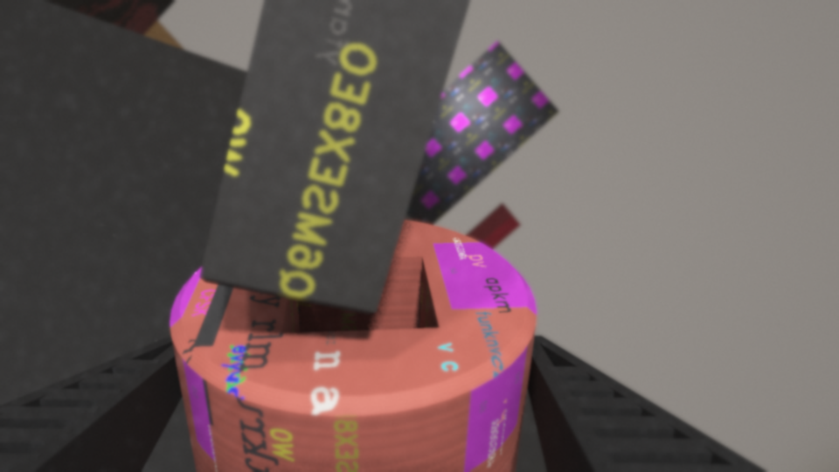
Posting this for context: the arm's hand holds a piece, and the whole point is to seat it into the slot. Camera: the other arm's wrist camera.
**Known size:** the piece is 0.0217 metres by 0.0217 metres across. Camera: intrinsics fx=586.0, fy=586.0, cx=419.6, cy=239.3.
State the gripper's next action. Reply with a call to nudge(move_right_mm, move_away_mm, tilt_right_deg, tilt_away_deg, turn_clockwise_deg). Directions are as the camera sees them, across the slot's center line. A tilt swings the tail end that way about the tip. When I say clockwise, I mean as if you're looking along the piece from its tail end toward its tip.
nudge(10.7, 11.4, -17, -11, 6)

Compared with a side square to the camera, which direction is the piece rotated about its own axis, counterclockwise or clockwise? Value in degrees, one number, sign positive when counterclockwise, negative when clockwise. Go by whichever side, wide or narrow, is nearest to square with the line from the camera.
5.8

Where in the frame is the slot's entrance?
x=360, y=290

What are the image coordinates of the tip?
x=288, y=272

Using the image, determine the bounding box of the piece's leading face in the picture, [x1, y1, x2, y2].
[205, 236, 368, 314]

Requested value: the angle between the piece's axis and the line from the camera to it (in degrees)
72.0

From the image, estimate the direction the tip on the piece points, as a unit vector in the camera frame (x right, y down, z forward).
[-0.29, 0.94, 0.20]

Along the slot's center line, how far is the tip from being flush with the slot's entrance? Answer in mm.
10.3 mm

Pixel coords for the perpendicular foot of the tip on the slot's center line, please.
x=359, y=234

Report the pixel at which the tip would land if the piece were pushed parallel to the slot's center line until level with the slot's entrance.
x=293, y=333
